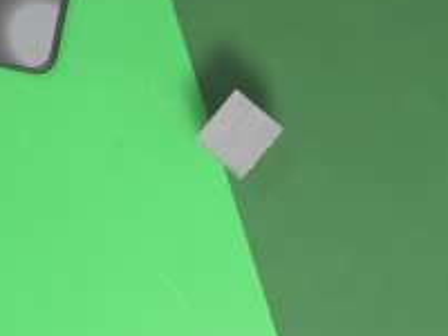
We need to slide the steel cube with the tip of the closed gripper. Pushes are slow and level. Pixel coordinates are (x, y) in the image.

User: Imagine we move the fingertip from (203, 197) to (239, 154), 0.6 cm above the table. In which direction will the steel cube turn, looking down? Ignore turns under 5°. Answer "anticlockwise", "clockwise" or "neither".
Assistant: anticlockwise
